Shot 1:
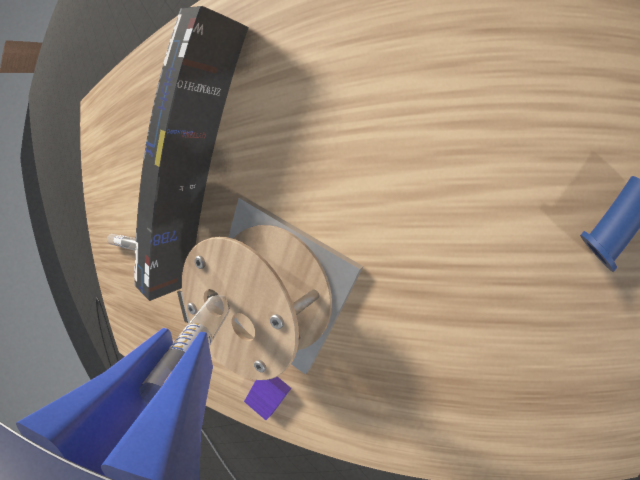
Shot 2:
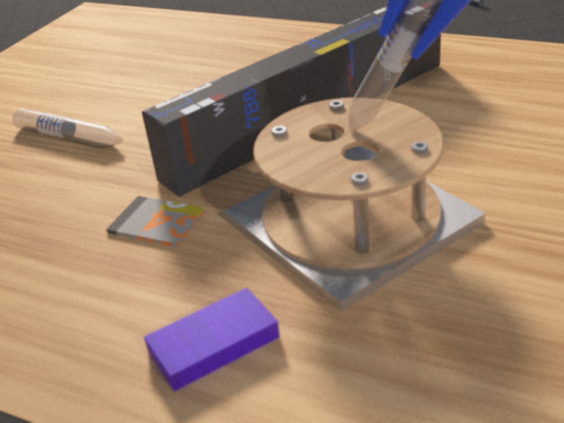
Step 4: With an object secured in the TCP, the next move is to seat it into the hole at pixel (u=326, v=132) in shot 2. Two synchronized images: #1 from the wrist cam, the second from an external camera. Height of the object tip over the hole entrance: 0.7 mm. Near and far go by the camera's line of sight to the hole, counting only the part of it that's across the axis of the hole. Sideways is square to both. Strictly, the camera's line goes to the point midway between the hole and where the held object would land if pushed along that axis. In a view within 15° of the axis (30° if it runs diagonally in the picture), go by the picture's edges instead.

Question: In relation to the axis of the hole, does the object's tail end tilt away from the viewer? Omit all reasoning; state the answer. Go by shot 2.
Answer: no
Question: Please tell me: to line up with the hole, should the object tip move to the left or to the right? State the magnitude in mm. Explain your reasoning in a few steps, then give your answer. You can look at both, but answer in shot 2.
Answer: Tip at (352, 128), hole at (326, 132)
Gap along the axis ≈ 0.7 mm
Pushed straight in, it lands at (352, 130)
Its miss has a component of 25.8 px to the right
Scale that way ≈ 2.74 px/mm
Offset = 25.8 / 2.74 = 9.4 mm
Answer: left, 9.4 mm
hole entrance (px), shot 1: (213, 303)
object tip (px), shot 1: (223, 298)
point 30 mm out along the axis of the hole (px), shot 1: (160, 328)
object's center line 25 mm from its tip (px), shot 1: (204, 325)
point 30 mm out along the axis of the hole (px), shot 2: (321, 56)
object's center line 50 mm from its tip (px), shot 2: (415, 20)
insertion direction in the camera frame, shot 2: [0.09, 0.81, 0.58]
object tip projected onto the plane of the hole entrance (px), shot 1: (225, 297)
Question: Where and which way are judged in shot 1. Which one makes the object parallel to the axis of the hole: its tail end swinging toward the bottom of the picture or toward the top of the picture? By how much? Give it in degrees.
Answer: up, 13°
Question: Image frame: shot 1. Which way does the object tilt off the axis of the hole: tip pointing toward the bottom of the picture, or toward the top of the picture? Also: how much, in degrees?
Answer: up, 13°
